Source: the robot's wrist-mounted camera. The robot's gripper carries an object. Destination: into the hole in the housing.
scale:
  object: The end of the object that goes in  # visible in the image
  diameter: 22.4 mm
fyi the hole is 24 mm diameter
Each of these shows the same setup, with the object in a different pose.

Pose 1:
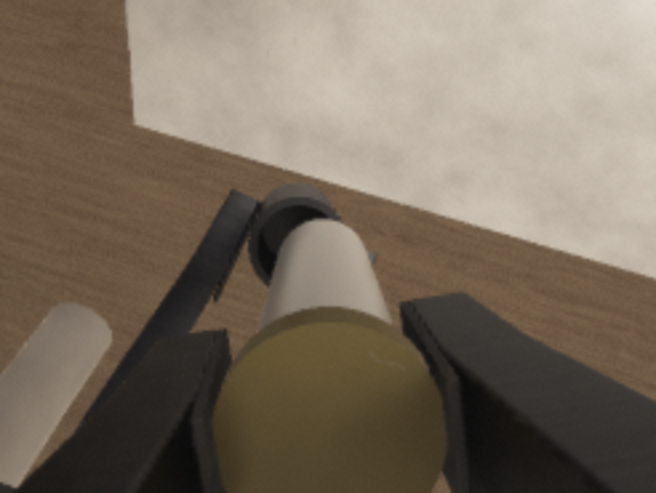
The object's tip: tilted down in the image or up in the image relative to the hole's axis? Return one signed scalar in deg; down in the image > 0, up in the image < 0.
-1.1
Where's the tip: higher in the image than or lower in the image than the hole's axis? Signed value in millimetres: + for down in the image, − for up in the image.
0.2
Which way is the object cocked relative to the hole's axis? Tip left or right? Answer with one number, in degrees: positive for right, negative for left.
2.3
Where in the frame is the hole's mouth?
(299, 247)
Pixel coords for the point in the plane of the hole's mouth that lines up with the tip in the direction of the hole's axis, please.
(318, 247)
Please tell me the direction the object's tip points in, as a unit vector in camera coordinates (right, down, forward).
[-0.03, -0.12, 0.99]

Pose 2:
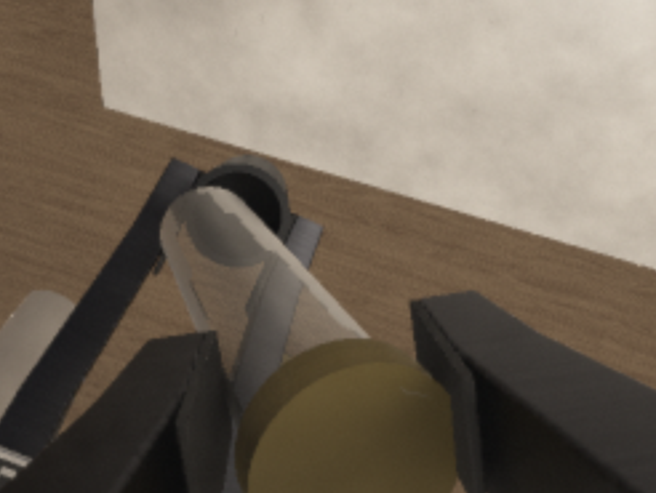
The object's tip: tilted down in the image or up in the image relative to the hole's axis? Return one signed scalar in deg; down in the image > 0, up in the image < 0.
-8.1
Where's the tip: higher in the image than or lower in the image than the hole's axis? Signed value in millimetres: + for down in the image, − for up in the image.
0.9
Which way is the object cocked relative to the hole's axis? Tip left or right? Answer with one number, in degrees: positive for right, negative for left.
-15.1
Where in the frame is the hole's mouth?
(237, 216)
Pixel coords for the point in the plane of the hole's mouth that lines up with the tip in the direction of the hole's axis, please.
(215, 219)
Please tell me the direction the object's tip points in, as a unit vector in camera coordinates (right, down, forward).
[-0.33, -0.24, 0.91]

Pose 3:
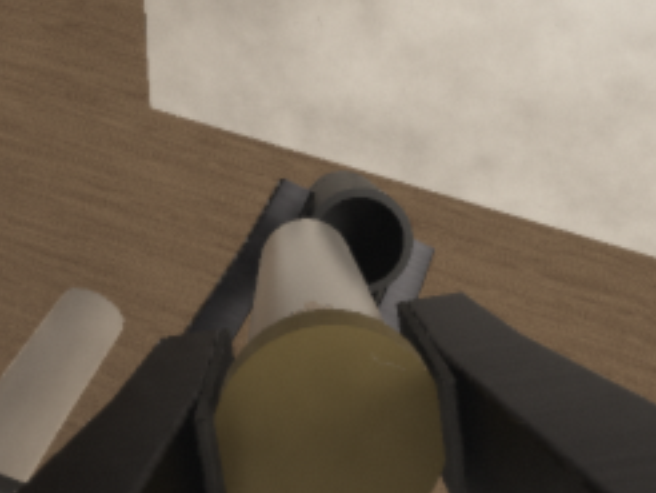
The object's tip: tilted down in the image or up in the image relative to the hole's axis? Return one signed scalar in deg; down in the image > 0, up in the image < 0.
0.0
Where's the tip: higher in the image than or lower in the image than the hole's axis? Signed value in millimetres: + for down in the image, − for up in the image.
3.2
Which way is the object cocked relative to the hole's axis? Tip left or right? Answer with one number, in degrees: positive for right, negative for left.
0.0
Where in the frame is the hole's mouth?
(359, 241)
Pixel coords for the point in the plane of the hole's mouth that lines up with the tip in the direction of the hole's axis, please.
(304, 254)
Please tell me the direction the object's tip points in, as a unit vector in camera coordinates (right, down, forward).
[-0.07, -0.12, 0.99]

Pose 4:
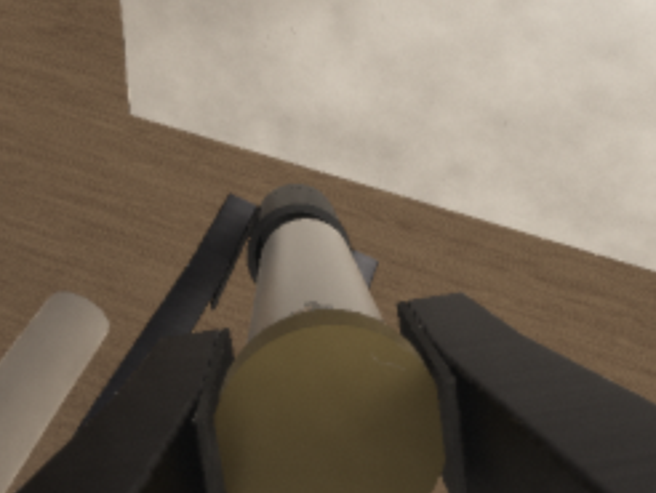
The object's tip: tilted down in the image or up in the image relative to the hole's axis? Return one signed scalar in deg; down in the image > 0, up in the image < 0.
0.0
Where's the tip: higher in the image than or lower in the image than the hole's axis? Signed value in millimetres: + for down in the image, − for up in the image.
-1.6
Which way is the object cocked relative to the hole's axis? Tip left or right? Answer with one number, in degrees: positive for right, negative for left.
0.0
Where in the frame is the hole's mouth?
(299, 255)
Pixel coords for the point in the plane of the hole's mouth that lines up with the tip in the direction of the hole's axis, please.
(303, 249)
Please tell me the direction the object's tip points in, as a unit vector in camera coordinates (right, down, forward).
[-0.07, -0.12, 0.99]

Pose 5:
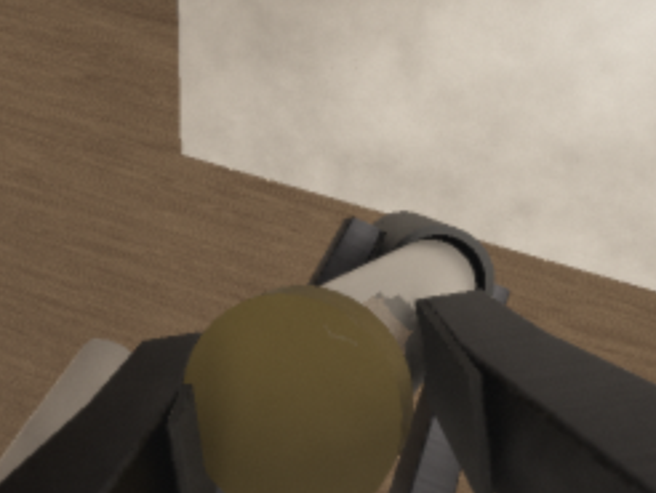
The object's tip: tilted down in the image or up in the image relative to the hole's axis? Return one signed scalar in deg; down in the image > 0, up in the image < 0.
0.6
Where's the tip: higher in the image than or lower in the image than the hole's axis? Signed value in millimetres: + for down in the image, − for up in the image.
0.1
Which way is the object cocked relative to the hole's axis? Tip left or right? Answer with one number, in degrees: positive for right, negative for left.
19.8
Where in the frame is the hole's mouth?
(438, 281)
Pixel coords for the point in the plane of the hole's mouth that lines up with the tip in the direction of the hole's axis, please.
(427, 282)
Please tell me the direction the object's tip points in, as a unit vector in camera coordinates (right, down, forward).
[0.28, -0.04, 0.96]

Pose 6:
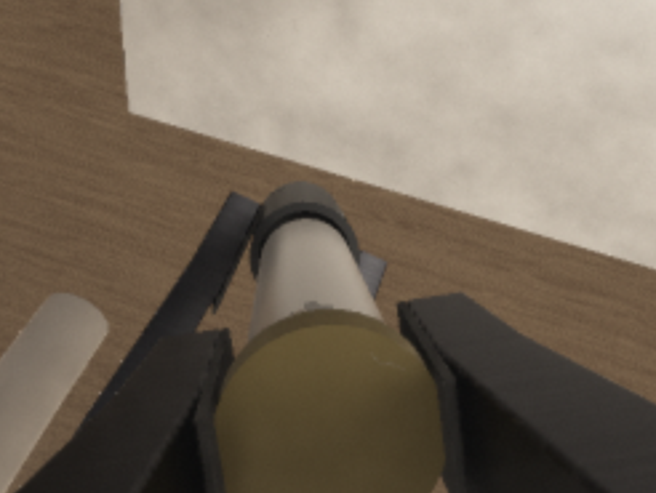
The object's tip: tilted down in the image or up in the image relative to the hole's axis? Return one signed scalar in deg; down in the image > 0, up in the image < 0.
0.0
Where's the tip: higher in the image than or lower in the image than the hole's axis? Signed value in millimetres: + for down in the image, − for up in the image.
0.0
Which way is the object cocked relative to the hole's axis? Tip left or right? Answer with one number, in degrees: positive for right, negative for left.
0.0
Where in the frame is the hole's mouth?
(304, 256)
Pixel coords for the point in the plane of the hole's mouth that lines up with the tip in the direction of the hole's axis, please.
(304, 256)
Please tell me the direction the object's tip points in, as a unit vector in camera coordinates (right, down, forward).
[-0.07, -0.12, 0.99]

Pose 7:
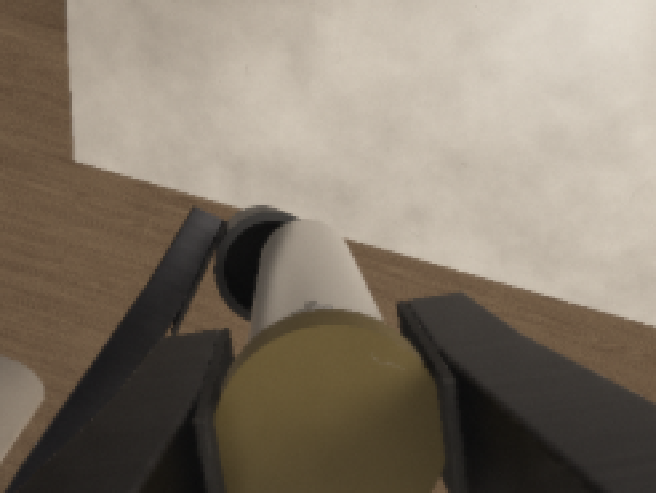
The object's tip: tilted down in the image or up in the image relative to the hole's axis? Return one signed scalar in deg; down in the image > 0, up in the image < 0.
-5.5
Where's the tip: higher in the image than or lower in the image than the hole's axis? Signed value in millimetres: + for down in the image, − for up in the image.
-1.5
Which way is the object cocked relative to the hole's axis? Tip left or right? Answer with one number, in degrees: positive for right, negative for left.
4.4
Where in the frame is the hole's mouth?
(272, 268)
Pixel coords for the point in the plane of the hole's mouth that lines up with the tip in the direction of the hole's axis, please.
(305, 262)
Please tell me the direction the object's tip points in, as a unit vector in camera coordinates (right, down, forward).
[-0.07, -0.12, 0.99]

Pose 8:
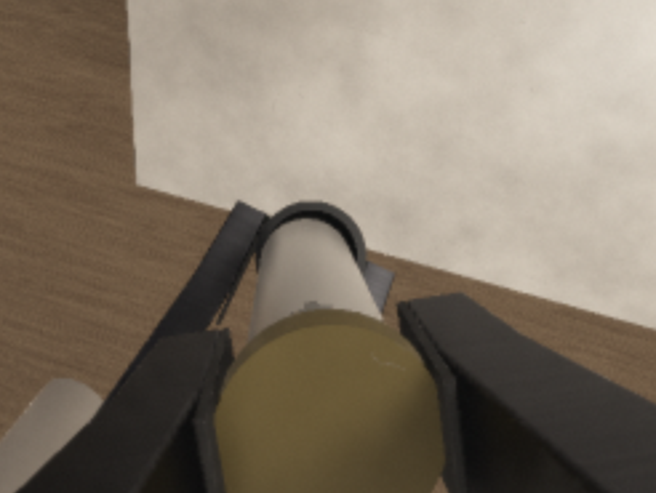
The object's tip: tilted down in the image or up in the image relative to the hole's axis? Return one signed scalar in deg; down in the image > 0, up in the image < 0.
-8.5
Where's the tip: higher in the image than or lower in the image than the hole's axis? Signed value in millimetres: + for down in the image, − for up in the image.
1.4
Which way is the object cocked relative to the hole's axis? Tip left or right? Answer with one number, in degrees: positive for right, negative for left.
-0.4
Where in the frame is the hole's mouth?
(311, 256)
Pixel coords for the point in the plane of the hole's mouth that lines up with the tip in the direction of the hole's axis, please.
(305, 261)
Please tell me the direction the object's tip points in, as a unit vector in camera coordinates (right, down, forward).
[-0.07, -0.12, 0.99]
